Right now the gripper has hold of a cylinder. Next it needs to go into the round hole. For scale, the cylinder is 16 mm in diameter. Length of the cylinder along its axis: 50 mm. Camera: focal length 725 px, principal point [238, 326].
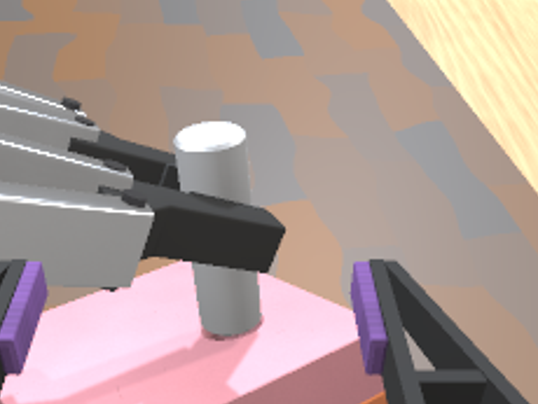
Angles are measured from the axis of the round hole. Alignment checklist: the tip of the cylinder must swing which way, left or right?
right
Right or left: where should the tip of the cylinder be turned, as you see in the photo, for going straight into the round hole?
right
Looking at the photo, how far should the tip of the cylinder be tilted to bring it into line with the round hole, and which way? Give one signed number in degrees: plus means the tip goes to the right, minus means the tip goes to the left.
3°
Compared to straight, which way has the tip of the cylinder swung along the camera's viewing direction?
Away from the camera
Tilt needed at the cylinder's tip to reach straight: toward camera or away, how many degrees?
Toward, 10°
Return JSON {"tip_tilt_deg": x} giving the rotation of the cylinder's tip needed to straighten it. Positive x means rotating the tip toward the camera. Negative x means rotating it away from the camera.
{"tip_tilt_deg": 10}
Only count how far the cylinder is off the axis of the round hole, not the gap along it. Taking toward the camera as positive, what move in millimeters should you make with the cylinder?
-5.2 mm
